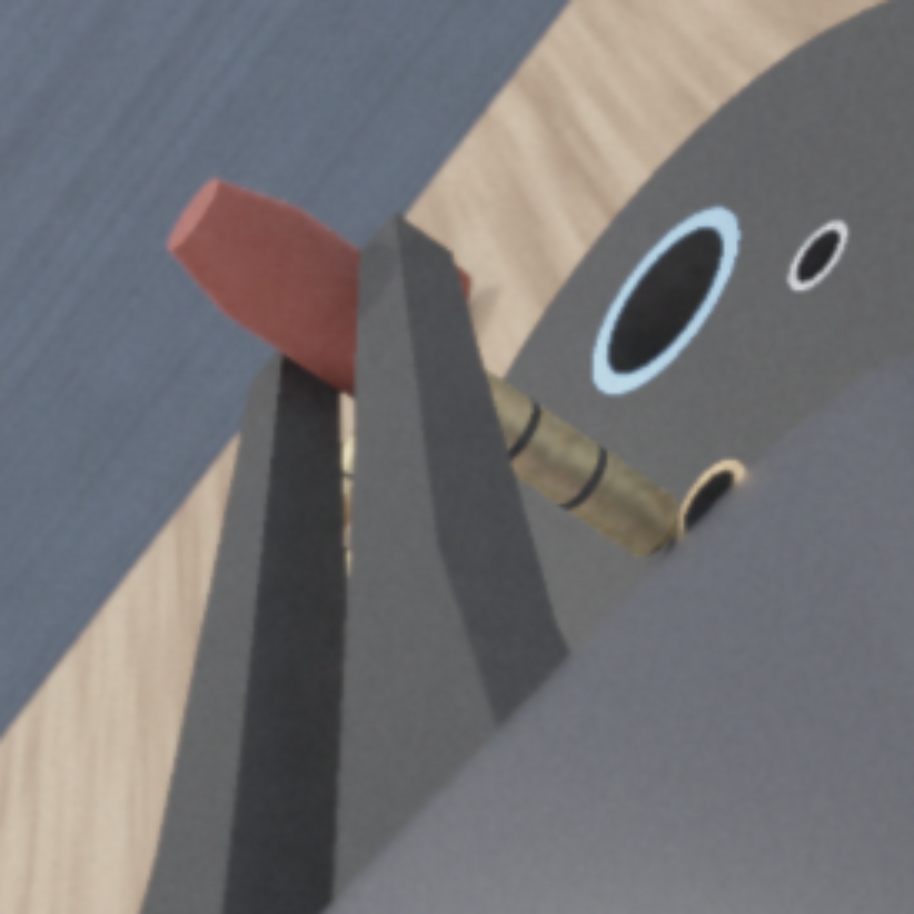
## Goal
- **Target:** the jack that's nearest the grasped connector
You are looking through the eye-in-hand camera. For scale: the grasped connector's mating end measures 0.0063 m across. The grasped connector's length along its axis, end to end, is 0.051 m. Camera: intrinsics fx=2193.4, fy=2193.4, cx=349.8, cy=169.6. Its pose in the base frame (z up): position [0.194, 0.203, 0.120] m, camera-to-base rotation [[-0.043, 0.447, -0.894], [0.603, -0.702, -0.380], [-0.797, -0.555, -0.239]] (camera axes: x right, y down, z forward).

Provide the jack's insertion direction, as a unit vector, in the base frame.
[0.00, 0.00, -1.00]

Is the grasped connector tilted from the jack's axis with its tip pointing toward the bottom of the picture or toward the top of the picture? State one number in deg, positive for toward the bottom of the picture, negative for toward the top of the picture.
0

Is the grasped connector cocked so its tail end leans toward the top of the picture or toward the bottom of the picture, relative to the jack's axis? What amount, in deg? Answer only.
0 degrees

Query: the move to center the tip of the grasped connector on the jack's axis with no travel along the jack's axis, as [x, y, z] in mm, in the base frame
[-0.3, 4.7, 0.0]

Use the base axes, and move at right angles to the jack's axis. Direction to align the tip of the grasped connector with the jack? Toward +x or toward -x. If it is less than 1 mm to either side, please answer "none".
none

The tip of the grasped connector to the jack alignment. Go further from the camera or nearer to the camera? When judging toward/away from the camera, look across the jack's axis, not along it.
nearer

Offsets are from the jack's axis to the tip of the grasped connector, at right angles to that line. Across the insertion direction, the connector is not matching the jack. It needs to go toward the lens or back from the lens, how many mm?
Toward the lens, 2 mm.

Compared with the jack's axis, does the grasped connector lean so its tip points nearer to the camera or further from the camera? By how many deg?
0 degrees
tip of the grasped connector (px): [662, 531]
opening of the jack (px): [709, 504]
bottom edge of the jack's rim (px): [687, 537]
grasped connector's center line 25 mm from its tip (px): [441, 382]
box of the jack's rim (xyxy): [683, 469, 736, 538]
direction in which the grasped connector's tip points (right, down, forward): [0.80, 0.55, 0.24]
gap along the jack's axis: 0.002 m
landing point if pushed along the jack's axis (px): [675, 540]
